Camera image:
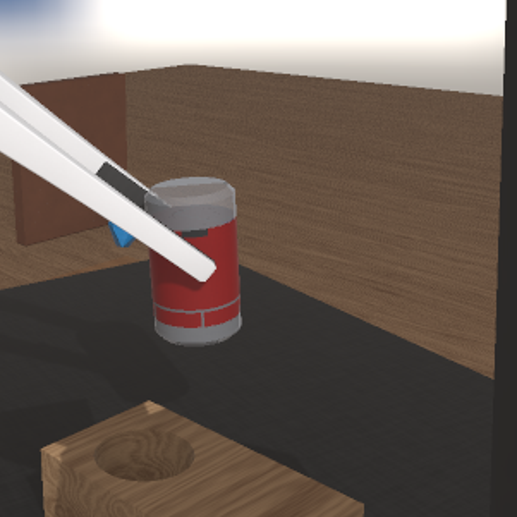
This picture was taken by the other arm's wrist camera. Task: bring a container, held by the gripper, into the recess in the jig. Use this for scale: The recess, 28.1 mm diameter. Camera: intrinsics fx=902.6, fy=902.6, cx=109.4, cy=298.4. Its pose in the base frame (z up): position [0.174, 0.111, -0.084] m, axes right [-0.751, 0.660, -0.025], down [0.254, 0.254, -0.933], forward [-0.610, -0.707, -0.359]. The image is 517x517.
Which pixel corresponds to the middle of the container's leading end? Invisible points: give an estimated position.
(198, 330)

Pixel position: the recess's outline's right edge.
(194, 454)

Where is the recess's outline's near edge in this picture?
(142, 481)

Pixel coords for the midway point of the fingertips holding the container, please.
(203, 255)

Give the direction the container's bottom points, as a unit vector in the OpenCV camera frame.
[0.09, 0.93, 0.36]

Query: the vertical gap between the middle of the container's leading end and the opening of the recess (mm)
20.3 mm

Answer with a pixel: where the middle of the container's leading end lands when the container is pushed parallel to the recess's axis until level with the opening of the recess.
(197, 389)

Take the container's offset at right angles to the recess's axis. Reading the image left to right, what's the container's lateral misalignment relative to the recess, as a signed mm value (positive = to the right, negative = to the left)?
+15.9 mm

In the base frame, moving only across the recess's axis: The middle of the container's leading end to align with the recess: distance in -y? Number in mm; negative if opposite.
-17.0

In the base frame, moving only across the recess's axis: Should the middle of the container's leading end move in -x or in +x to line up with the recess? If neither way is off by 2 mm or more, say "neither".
+x

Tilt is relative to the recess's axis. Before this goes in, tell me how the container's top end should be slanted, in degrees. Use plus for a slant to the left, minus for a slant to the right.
-4.0°

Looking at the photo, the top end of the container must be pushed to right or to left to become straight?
right

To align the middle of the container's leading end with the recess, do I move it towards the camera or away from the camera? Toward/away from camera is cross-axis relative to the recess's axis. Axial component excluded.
towards

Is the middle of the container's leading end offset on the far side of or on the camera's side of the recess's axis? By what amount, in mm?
far side, 40.0 mm

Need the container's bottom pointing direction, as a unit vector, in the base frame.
[-0.06, 0.04, -1.00]

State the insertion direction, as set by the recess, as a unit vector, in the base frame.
[0.00, 0.00, -1.00]
